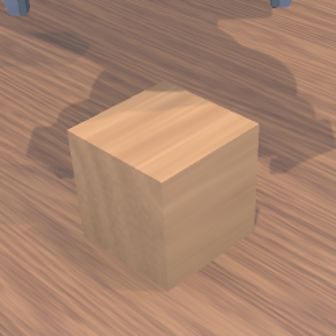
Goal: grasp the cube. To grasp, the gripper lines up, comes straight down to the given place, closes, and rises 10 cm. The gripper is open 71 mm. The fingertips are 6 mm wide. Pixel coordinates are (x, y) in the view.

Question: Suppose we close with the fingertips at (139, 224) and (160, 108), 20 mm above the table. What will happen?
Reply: A finger hits the cube on the way in.
